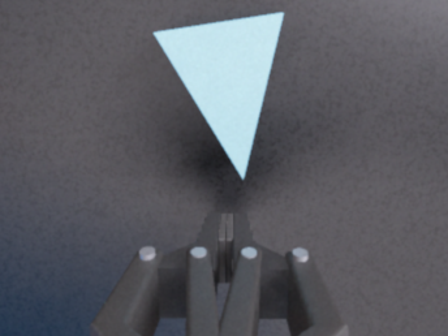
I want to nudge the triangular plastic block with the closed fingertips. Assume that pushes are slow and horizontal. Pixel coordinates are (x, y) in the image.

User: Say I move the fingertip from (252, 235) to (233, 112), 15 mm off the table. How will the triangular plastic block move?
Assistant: It slides along with almost no turn.

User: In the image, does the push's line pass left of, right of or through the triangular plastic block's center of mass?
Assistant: Through it

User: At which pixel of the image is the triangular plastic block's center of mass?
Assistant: (228, 74)

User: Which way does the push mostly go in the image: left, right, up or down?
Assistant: up
